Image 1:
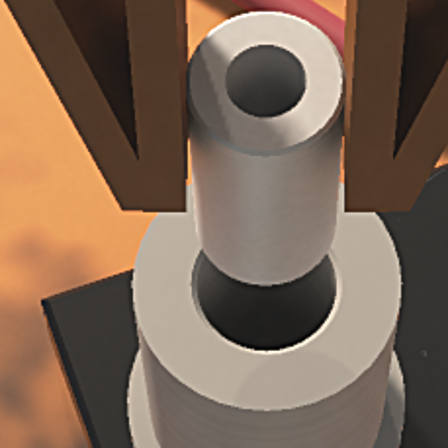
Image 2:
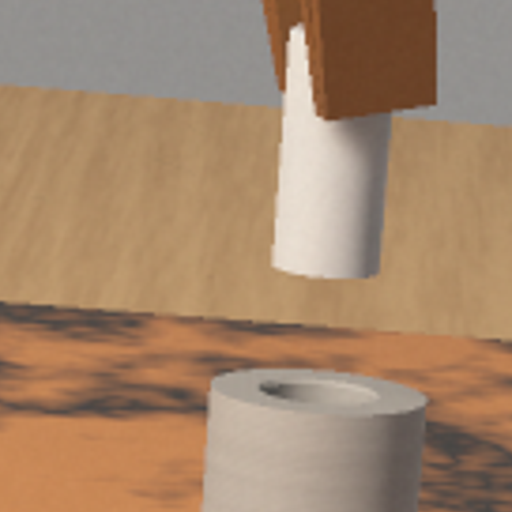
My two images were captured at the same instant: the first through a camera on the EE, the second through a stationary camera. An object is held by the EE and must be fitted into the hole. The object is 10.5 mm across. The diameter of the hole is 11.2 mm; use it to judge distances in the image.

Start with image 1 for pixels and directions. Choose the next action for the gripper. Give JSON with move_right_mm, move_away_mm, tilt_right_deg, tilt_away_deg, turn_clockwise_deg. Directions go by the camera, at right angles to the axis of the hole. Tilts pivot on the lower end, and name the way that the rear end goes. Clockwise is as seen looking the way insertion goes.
{"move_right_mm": 0.1, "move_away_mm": -0.2, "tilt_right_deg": 0, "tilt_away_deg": 0, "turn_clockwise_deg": 0}
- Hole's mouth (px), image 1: [266, 283]
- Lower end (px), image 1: [265, 219]
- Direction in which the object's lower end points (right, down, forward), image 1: [0.02, 0.34, 0.94]
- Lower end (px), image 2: [326, 268]
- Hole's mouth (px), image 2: [318, 391]
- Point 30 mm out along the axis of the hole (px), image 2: [342, 85]
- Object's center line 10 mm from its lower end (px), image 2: [334, 165]
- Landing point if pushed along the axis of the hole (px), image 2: [316, 391]
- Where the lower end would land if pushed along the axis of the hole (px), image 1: [265, 280]
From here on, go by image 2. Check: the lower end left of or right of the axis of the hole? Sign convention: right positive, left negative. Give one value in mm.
0
